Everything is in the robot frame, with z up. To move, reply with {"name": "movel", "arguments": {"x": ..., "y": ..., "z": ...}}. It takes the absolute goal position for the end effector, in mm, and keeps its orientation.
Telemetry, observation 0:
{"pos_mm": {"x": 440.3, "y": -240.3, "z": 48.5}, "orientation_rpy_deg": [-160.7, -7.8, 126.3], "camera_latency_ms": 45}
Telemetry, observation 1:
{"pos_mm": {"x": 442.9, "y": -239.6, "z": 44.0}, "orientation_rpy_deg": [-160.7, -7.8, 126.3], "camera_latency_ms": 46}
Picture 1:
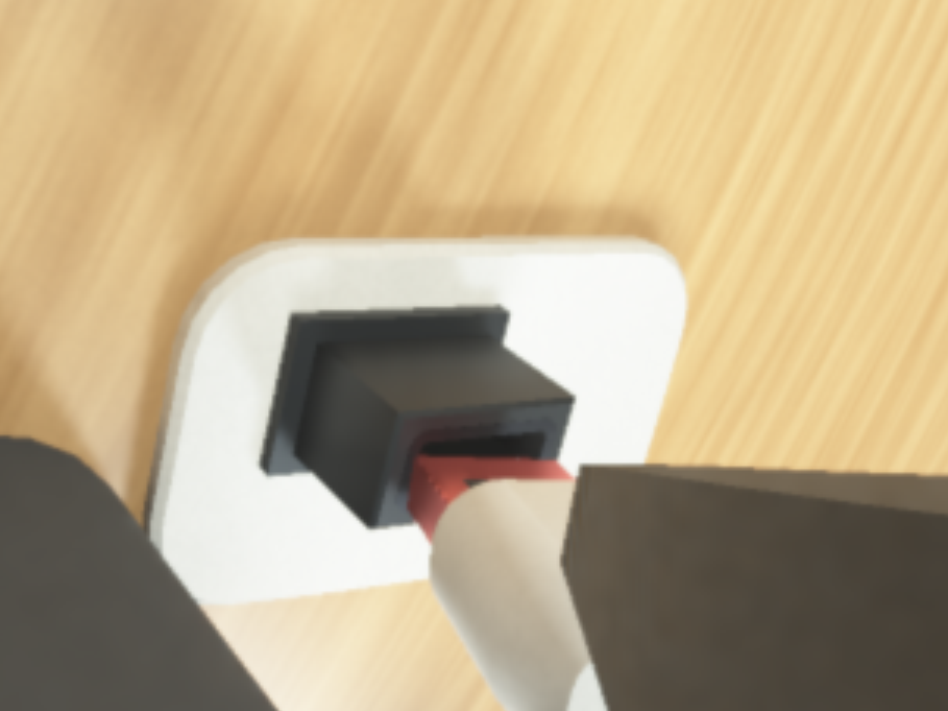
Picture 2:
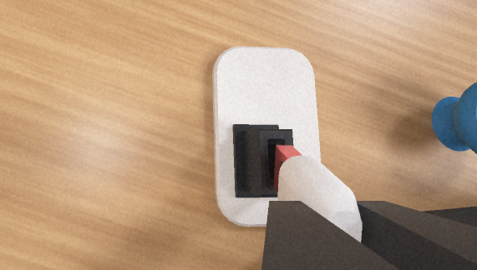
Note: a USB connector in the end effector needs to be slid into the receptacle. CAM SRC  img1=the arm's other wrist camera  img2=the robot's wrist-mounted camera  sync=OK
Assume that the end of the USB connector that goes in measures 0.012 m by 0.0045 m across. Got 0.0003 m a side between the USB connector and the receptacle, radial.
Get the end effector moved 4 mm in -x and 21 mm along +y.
{"name": "movel", "arguments": {"x": 438.9, "y": -218.6, "z": 44.0}}
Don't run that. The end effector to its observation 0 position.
{"name": "movel", "arguments": {"x": 440.3, "y": -240.3, "z": 48.5}}
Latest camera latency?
46 ms
